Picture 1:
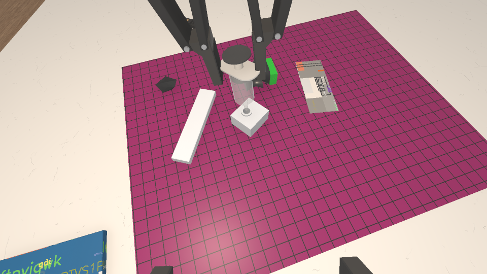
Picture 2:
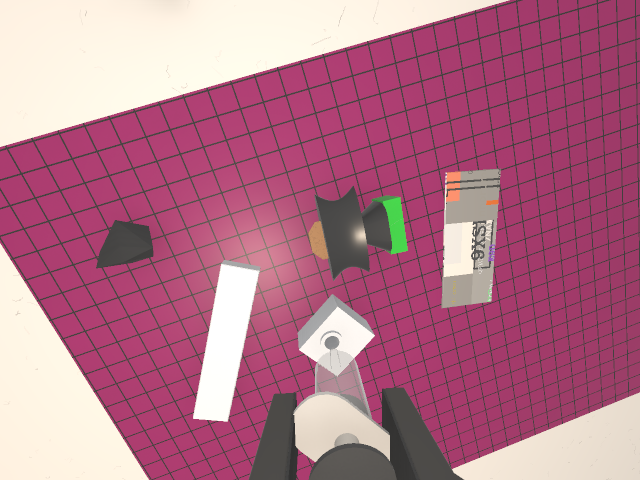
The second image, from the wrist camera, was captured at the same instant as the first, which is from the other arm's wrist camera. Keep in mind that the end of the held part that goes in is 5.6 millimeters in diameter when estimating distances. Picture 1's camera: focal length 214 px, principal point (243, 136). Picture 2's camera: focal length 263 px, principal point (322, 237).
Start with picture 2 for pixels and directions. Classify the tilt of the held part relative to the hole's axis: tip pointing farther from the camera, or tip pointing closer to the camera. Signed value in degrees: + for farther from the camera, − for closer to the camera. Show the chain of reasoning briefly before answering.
If it were straight, the held part would be seen about 36° from end-on
It's seen about 30° from end-on
Its tail end leans 36 - 30 = 6° closer to the camera, so its tip points farther from the camera
So: 6
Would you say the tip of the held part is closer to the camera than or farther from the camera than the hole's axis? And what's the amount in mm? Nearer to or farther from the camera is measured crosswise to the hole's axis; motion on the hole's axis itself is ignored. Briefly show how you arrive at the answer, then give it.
Picture 2: tip at (333, 350), hole at (331, 342)
Picture 1: tip at (246, 109), hole at (246, 110)
Let g be the gap along the axis, d the offset away from picture 2's camera, and s the offset to the right in picture 2
s ≈ -0.4 mm
In picture 2 it looks 4.6 mm out along the axis: 0.57 g + 0.82 d = 4.6
In picture 1 it looks 2.0 mm out along the axis: 0.58 g - 0.79 d + 0.2 s = 2.0
Solving: g = 5.8 mm, d = 1.6 mm
So: 1.6 mm farther
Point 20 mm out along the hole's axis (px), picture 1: (246, 100)
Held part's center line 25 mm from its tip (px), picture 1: (243, 94)
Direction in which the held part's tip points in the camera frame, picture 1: [0.13, 0.55, 0.82]
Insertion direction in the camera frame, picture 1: [0.03, 0.48, 0.88]
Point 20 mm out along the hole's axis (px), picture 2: (338, 364)
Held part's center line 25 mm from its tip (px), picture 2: (337, 377)
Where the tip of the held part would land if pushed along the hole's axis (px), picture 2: (332, 345)
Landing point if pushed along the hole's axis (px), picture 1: (246, 111)
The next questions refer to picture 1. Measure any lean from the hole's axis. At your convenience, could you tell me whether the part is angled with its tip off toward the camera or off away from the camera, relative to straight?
Toward
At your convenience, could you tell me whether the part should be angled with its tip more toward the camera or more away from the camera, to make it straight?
Away
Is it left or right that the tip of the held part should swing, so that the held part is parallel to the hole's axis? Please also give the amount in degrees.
6 deg left
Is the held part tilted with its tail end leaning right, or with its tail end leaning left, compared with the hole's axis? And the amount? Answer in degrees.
6 deg left
